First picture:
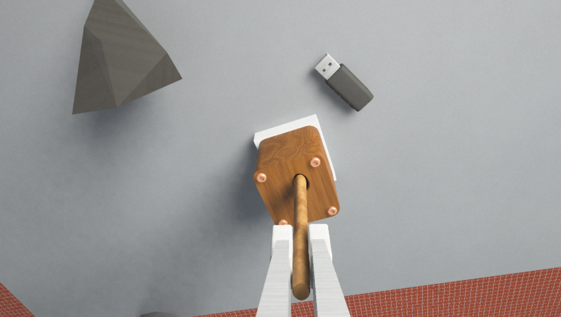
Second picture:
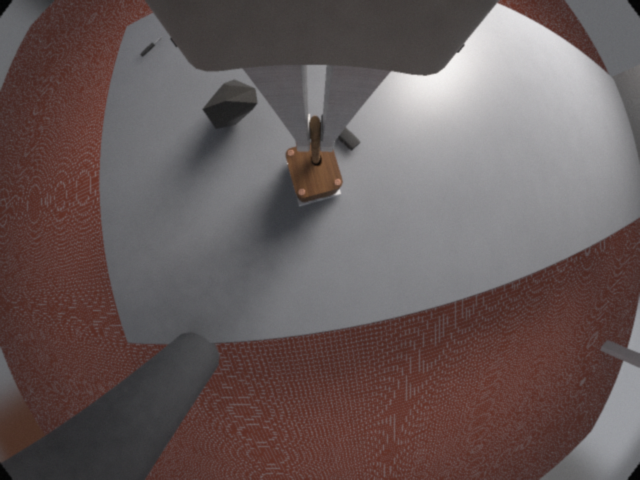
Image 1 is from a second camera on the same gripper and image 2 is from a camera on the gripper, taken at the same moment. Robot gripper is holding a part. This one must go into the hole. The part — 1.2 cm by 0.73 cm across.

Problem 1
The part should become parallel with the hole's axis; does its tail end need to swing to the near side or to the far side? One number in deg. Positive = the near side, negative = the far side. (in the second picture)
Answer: -0.5
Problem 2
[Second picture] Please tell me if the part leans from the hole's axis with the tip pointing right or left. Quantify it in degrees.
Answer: right, 1.4°
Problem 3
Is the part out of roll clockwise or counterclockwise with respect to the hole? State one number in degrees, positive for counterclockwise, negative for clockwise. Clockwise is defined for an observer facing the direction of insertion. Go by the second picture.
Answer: -16.6
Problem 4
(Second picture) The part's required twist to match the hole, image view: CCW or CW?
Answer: CCW
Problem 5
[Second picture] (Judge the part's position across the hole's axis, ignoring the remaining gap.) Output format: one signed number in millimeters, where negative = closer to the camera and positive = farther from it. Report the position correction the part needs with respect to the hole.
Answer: -1.6
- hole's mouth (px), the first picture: [300, 183]
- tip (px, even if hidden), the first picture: [300, 182]
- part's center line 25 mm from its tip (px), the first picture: [300, 208]
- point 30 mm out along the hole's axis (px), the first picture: [302, 215]
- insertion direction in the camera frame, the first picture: [0.01, -0.51, 0.86]
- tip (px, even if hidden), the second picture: [315, 157]
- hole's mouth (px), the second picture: [316, 159]
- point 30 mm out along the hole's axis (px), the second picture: [317, 149]
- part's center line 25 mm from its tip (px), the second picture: [315, 148]
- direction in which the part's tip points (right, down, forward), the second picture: [-0.01, -0.06, 1.00]
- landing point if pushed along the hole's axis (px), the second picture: [315, 157]
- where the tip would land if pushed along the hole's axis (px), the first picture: [300, 181]
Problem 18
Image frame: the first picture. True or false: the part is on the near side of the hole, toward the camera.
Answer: True
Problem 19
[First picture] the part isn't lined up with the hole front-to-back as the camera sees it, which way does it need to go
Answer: back, away from the camera
